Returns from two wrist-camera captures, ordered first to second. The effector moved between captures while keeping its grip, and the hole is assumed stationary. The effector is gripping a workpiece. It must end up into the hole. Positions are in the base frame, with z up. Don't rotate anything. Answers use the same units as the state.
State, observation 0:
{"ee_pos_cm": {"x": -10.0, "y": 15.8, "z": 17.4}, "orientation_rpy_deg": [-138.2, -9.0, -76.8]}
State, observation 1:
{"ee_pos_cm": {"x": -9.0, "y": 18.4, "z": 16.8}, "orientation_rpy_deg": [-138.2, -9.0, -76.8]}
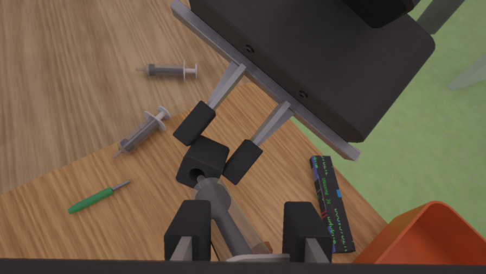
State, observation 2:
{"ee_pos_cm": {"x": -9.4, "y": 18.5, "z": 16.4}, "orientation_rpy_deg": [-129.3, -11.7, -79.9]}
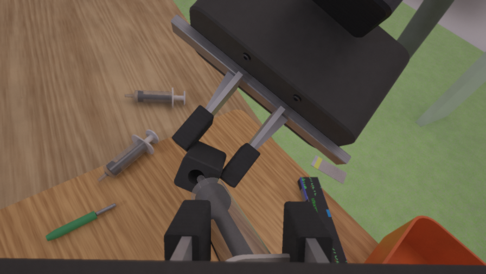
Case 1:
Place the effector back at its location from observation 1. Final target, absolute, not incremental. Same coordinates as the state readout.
{"x": -9.0, "y": 18.4, "z": 16.8}

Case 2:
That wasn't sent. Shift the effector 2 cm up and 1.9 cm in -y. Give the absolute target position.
{"x": -9.4, "y": 16.6, "z": 18.4}
